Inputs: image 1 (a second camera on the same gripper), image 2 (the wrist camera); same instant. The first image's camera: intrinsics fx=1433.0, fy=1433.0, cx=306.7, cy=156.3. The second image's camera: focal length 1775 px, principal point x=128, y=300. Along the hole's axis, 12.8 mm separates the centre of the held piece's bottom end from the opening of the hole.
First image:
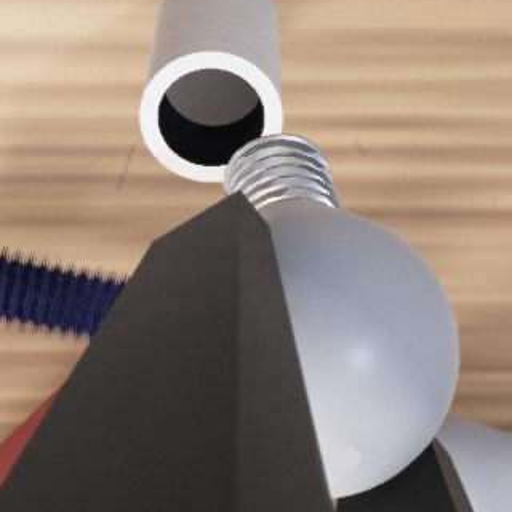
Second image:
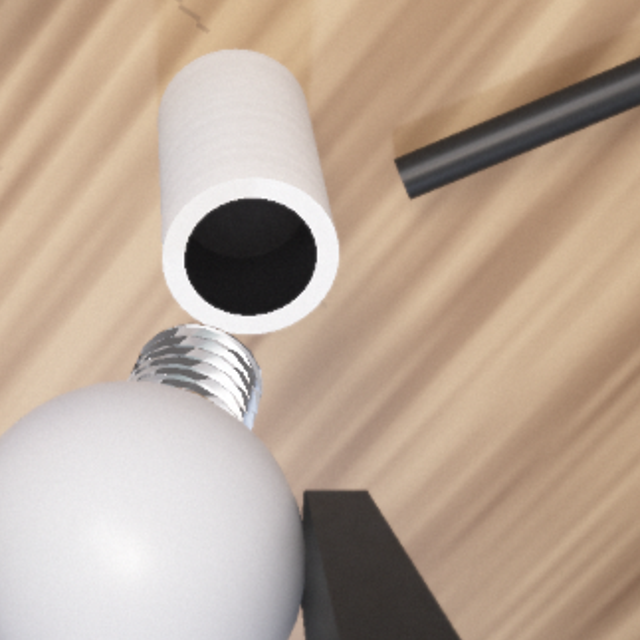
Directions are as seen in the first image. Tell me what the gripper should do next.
Swing the held piece's rear end 7 degrees left and 11 degrees to the near side, pivoting on its leading end. Shift the held piece 7 mm left and 1 mm to the near side. Then guide it straight in.

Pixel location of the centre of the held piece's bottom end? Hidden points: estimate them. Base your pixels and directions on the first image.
x=276, y=174

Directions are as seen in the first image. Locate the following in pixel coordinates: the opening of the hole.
x=211, y=118

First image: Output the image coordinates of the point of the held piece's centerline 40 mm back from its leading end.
x=337, y=450

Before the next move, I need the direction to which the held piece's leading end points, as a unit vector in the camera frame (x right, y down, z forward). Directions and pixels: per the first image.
[-0.15, -0.60, 0.79]

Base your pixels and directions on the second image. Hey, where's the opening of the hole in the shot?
x=250, y=257

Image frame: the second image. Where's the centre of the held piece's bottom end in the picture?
x=199, y=378

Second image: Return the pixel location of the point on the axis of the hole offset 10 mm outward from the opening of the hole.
x=257, y=309

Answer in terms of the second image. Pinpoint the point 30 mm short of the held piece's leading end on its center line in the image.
x=121, y=576

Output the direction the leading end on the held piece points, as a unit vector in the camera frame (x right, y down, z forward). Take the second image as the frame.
[0.23, -0.46, 0.86]

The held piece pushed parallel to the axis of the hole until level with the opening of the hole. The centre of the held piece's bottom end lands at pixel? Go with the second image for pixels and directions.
x=195, y=308

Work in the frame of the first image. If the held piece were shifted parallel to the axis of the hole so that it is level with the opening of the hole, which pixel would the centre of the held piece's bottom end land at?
x=274, y=126

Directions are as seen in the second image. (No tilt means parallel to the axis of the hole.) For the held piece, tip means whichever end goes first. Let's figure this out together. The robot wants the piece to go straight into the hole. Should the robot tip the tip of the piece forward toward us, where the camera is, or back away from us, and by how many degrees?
Forward toward us, 2 degrees.

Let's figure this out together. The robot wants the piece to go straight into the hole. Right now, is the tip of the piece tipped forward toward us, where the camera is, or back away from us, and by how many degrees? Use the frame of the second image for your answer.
Back away from us, 2 degrees.

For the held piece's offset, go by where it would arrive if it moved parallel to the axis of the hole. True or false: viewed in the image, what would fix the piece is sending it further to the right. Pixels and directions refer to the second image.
True
